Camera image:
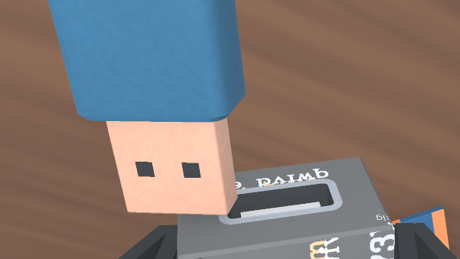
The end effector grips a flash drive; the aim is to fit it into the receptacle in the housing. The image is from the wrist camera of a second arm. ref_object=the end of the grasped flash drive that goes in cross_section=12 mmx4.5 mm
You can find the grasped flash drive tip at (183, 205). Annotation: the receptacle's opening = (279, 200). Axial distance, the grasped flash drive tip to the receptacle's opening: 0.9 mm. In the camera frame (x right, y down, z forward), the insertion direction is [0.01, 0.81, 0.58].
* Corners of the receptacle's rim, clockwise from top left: (225, 196), (326, 182), (334, 205), (227, 219)
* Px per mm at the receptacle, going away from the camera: 4.6
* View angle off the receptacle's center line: 56 degrees
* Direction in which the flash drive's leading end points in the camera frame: [0.03, 0.87, 0.50]
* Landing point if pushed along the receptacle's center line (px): (185, 212)
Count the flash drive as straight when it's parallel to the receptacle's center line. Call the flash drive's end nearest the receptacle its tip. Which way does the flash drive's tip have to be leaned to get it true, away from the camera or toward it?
Away
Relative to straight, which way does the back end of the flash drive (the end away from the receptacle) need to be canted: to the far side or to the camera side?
Camera side
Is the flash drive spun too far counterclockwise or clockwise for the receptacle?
Clockwise
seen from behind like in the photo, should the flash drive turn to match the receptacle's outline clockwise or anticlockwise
anticlockwise
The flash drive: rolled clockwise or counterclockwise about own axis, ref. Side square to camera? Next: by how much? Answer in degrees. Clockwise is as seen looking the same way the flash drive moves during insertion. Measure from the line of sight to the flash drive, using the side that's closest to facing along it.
Clockwise, 24 degrees
